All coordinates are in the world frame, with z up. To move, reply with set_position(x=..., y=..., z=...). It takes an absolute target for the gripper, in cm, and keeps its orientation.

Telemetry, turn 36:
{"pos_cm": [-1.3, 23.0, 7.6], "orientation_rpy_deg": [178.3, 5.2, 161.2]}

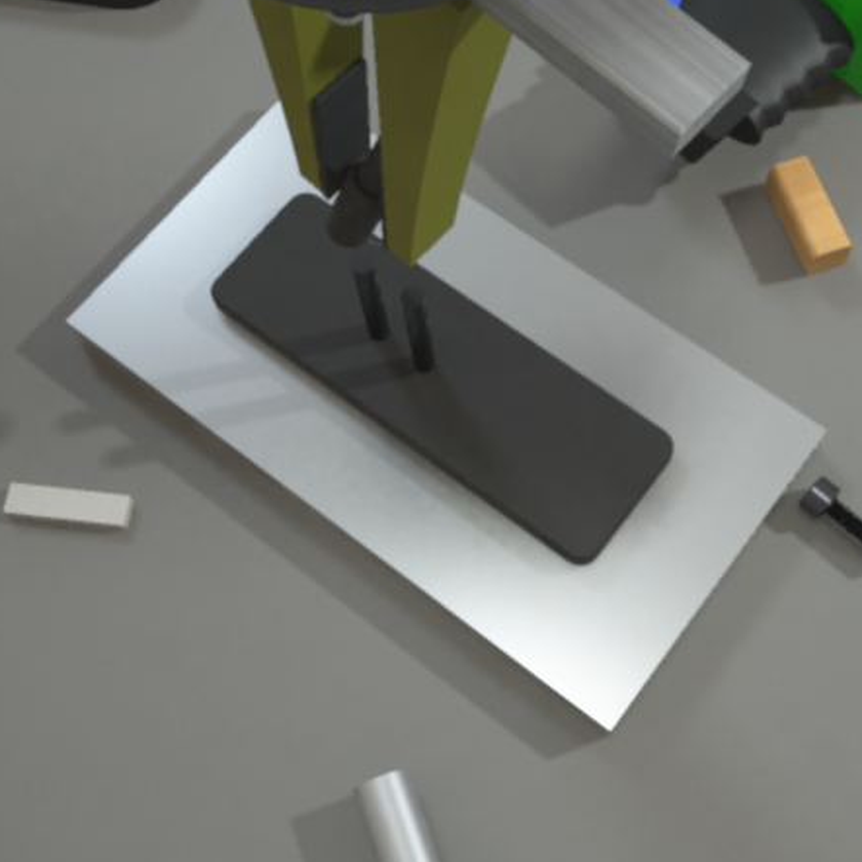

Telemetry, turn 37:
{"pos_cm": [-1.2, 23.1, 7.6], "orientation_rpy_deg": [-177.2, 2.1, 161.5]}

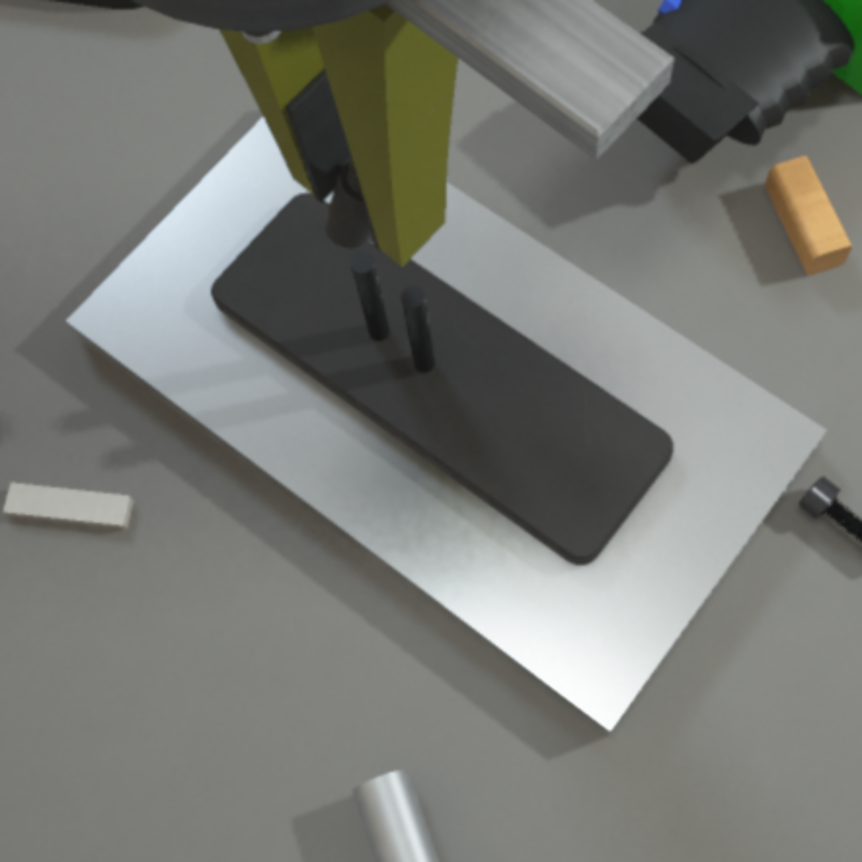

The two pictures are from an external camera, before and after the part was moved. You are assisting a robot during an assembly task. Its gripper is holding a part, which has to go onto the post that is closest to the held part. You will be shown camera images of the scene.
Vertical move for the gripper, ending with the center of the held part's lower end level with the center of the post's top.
set_position(x=-1.2, y=23.1, z=6.5)
